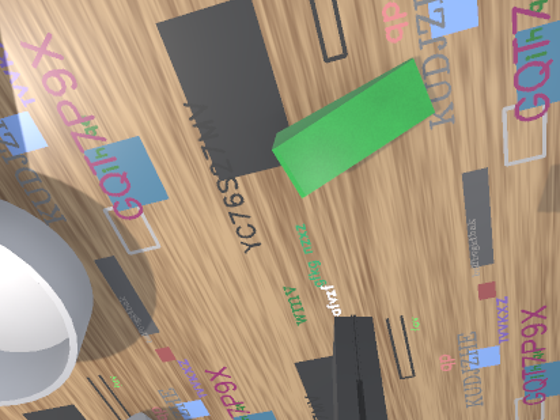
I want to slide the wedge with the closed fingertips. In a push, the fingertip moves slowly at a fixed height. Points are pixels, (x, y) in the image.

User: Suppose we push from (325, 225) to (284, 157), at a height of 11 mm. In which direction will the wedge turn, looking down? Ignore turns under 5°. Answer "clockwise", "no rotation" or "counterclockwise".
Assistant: clockwise
